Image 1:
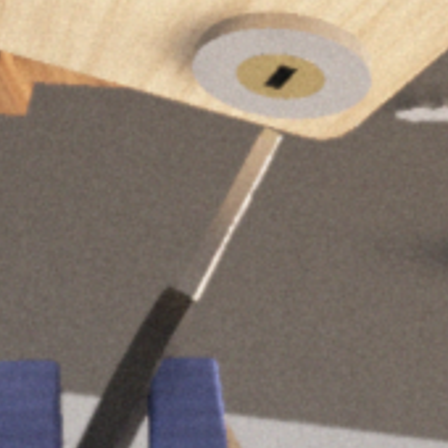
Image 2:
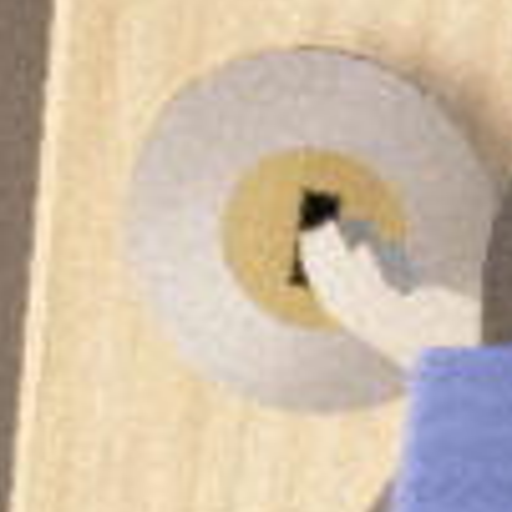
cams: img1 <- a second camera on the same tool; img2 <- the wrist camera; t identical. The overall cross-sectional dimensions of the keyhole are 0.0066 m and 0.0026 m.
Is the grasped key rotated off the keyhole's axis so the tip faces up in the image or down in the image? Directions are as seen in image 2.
Up
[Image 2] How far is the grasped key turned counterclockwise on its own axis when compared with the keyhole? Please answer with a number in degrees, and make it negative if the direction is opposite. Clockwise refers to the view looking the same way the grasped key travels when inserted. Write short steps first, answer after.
Across its tip, its midline runs from (318, 232) to (320, 261)
Matched to the keyhole, that would run from (321, 232) to (317, 261)
So it's rolled about 14° counterclockwise
Final answer: +14
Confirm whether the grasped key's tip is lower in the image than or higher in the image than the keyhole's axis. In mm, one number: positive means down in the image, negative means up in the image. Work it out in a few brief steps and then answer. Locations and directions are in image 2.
Tip at (319, 247), keyhole at (316, 240)
Gap along the axis ≈ 8.4 mm
Pushed straight in, it lands at (318, 224)
Its miss has a component of 15.6 px up in the image
Scale that way ≈ 15.2 px/mm
Offset = 15.6 / 15.2 = 1.0 mm
Final answer: -1.0
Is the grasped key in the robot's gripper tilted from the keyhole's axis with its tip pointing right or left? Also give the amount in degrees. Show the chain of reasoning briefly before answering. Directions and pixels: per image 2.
Tip at (319, 247)
20 mm back along its center line: (455, 332)
If it were straight, that would be at (322, 315)
The difference has a component of 131.9 px right
At about 19.36 px/mm, that's 131.9 / 19.36 = 6.8 mm
Its rear end leans asin(6.8 / 20) = 20° that way, so its tip points left
Final answer: Left, 20 deg
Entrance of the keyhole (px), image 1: (280, 77)
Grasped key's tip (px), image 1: (272, 134)
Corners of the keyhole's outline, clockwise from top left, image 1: (280, 63), (298, 69), (279, 90), (262, 85)
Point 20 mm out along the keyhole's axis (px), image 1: (268, 214)
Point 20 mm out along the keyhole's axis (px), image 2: (318, 302)
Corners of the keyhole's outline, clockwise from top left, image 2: (302, 186), (343, 195), (329, 292), (289, 285)
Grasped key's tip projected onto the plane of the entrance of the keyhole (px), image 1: (277, 80)
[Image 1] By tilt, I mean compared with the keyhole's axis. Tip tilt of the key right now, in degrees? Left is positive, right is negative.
-19°
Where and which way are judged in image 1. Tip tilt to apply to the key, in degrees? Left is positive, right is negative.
+19°
